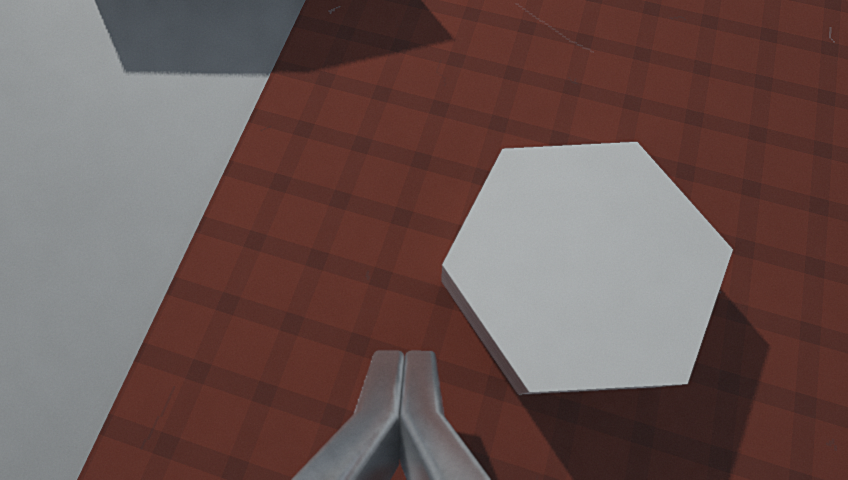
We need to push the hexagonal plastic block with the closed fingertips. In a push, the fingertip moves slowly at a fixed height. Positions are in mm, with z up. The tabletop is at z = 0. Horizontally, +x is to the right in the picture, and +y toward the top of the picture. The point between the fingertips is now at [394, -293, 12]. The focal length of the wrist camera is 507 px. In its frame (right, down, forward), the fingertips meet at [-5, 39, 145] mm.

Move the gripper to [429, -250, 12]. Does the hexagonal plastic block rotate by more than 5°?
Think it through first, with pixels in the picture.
The push goes from [405, 377] to [517, 236].
In the picture, it goes mostly up.
The center of mass is at [578, 266].
The push's line passes left of the center of mass.
Pushing up, left of the center of mass, turns it clockwise.
Answer: Yes.

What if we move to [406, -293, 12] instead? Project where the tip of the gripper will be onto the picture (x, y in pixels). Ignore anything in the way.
[445, 378]
